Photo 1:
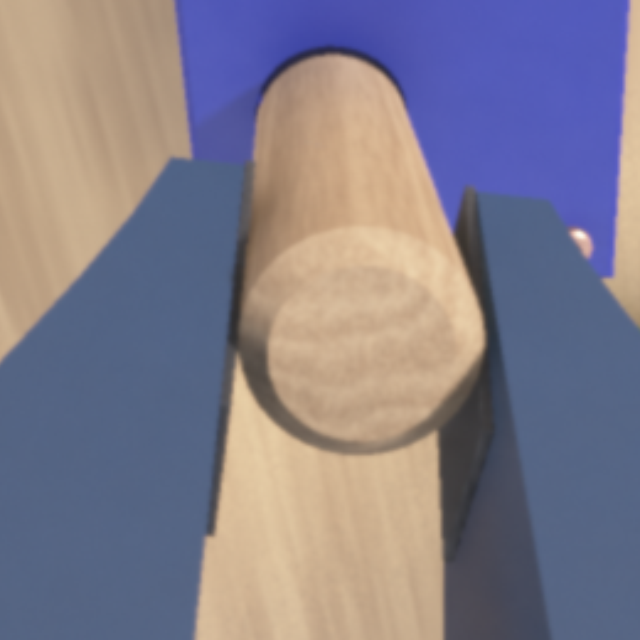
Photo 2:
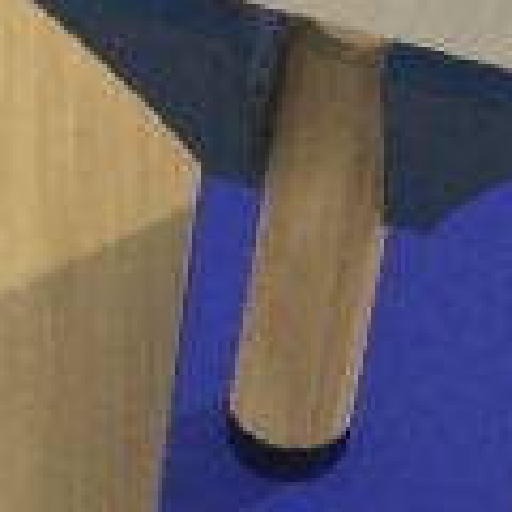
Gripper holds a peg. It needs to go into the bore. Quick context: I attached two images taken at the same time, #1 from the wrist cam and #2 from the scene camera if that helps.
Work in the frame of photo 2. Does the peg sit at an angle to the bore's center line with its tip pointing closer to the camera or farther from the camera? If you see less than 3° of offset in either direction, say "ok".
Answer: closer
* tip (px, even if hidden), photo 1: x=331, y=126
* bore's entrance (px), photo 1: x=331, y=115
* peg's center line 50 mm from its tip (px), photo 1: x=350, y=271
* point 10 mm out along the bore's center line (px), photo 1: x=331, y=159
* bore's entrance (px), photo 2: x=287, y=429
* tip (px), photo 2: x=289, y=417
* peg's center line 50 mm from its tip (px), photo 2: x=341, y=122
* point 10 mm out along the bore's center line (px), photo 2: x=292, y=387
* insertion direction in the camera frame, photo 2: [-0.01, 0.44, 0.90]
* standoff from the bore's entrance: 3 mm
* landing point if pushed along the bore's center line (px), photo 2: x=287, y=428
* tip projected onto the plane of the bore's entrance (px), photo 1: x=331, y=114
